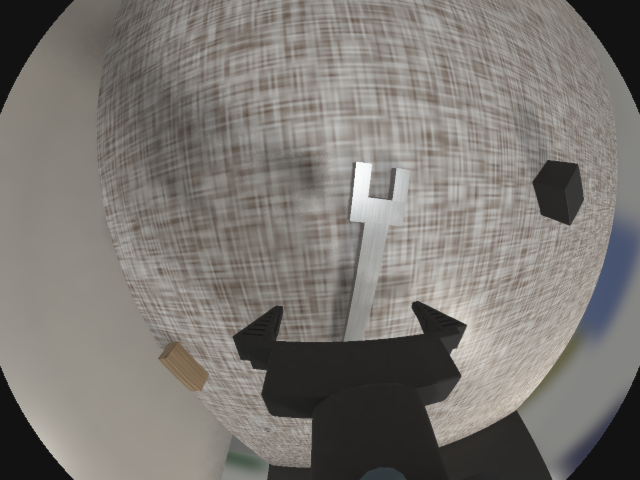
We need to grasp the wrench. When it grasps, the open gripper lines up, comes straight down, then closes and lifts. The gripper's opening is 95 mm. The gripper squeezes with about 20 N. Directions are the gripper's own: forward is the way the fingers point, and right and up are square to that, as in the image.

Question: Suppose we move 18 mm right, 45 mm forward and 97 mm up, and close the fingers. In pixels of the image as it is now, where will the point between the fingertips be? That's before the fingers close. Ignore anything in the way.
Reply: (369, 165)

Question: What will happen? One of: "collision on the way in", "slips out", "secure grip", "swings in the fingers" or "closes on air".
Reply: swings in the fingers

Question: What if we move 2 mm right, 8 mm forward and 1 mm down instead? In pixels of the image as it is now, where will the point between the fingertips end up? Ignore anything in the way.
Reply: (351, 304)

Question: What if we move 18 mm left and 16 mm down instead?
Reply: (324, 326)

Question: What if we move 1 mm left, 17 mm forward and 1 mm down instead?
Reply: (346, 297)

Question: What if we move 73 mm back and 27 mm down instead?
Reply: (358, 420)
